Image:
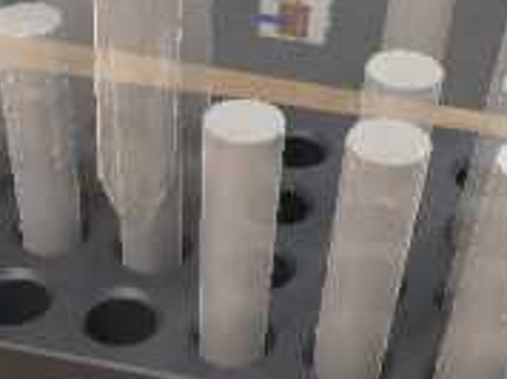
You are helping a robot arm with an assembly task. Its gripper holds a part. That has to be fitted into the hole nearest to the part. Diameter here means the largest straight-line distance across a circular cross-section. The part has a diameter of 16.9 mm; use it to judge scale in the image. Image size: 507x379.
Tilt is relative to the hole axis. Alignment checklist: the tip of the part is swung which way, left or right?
left
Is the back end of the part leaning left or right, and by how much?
Right, 2°
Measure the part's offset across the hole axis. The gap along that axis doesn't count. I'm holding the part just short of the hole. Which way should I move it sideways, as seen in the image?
Left.
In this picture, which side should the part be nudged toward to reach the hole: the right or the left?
It should be nudged toward the left.
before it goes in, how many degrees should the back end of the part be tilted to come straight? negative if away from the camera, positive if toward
-2°
